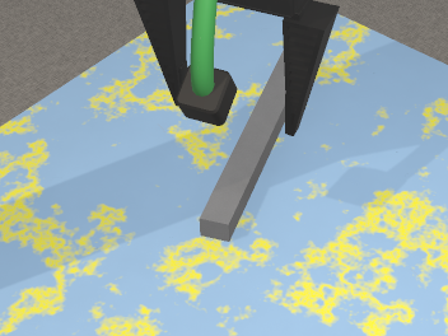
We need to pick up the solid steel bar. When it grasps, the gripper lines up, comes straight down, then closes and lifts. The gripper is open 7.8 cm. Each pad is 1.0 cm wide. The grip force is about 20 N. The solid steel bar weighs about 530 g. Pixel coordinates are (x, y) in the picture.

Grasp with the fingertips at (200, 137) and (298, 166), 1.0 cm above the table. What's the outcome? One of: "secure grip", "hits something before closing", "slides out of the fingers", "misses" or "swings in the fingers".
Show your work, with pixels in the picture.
Way in: clear.
The fingers overlap it by 0.6 cm from their tips.
Width at the pads: 2.1 cm
Once gripped, the pads press on it about 5° from head-on.
Weight: about 530 g
Center of mass: (259, 137), 2.0 cm horizontally from the middle of where it's gripped
The pads can hold that.
Answer: secure grip
